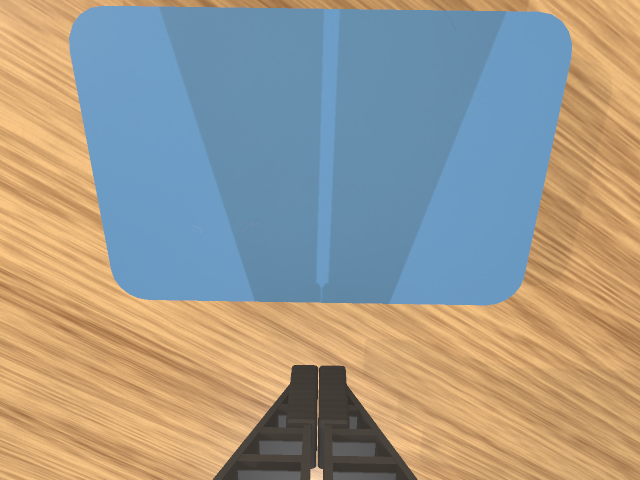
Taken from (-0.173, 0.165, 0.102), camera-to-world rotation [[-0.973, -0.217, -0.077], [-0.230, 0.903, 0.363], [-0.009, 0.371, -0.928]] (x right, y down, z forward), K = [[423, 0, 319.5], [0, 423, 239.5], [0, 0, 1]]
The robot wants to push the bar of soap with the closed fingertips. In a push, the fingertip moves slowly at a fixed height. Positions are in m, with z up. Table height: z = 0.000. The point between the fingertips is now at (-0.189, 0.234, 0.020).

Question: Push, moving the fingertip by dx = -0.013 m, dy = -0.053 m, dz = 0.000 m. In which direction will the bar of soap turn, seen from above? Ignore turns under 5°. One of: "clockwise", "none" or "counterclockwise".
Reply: counterclockwise
